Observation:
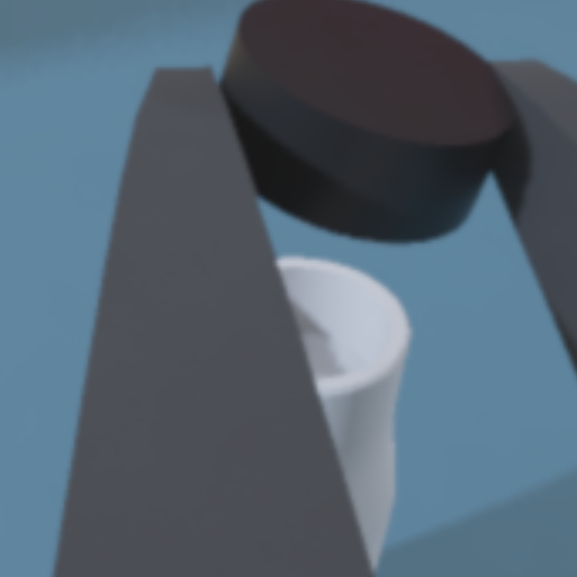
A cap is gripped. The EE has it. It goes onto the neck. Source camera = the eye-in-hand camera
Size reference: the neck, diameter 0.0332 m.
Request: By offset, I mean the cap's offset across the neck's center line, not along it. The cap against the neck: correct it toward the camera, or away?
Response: away

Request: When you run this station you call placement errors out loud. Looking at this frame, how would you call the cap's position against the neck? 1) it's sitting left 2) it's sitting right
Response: 2

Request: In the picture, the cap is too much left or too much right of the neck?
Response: Too much right

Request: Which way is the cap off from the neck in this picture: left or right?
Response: right

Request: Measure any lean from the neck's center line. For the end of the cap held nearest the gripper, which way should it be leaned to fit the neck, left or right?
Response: left

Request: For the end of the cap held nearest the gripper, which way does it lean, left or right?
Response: right

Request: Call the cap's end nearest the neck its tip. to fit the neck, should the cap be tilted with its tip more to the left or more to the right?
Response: right
